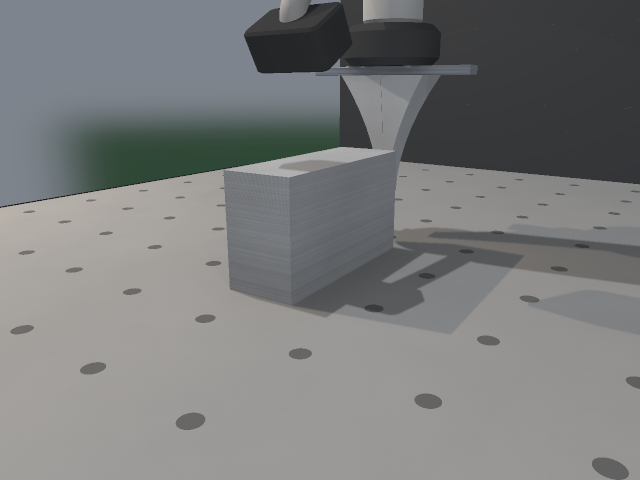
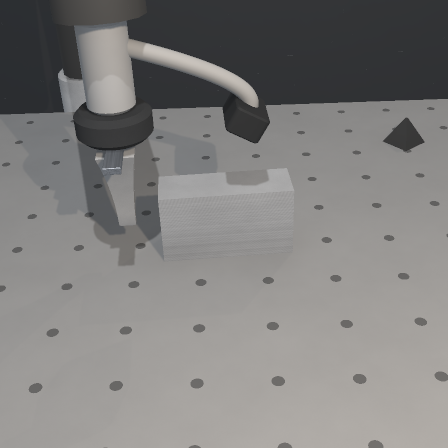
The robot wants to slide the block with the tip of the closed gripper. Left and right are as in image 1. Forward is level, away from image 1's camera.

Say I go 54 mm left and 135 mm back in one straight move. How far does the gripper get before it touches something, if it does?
About 22 mm
